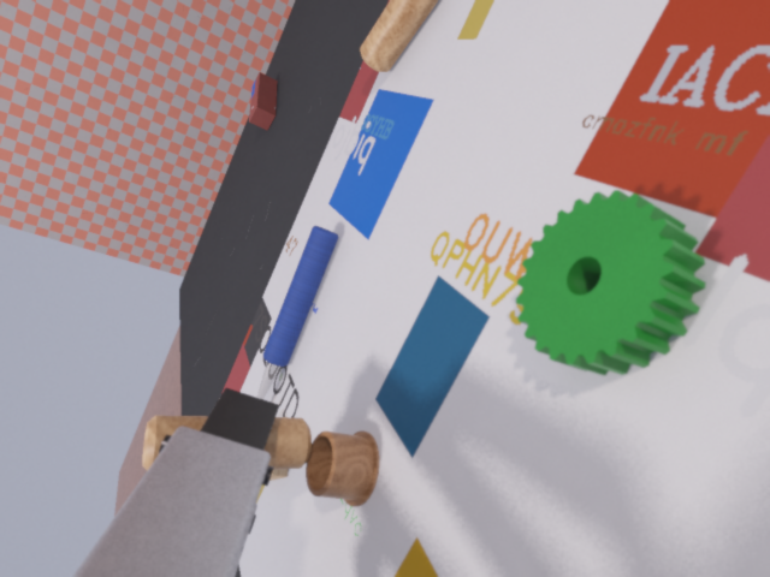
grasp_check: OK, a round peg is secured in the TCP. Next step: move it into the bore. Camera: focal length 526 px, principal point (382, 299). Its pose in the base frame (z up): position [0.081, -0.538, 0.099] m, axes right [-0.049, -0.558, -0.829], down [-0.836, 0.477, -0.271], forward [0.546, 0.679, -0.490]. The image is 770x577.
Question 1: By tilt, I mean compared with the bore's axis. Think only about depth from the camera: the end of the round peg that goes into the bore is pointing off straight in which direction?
Toward the camera
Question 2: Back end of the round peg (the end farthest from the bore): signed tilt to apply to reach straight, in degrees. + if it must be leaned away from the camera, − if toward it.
-5°
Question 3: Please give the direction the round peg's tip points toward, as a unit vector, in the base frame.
[0.11, -0.13, -0.99]
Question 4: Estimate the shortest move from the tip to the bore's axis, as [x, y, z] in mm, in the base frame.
[-9.2, -8.7, 0.0]
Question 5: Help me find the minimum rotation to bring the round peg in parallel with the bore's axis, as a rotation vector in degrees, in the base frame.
[8, 6, 0]
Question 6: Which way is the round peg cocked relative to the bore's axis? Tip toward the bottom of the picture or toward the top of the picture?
Up
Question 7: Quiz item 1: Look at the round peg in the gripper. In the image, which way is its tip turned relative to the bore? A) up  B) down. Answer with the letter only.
A
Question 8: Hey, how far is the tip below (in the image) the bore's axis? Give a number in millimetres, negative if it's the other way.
-5.8
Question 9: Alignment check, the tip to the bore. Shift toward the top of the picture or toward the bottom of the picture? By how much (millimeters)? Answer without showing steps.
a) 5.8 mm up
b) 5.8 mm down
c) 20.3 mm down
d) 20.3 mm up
b
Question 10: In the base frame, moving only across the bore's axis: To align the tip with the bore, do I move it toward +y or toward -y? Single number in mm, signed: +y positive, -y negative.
-8.7
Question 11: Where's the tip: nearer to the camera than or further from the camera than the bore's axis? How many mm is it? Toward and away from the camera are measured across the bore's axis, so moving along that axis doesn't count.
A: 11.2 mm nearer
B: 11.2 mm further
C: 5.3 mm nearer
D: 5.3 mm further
B
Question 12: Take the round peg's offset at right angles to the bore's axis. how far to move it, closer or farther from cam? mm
closer, 11.2 mm
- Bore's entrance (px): (319, 462)
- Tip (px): (305, 442)
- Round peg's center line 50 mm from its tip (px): (151, 443)
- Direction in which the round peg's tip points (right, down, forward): [0.89, 0.12, 0.45]
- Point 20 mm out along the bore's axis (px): (263, 455)
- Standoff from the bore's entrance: 1.3 mm
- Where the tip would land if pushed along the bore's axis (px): (308, 443)
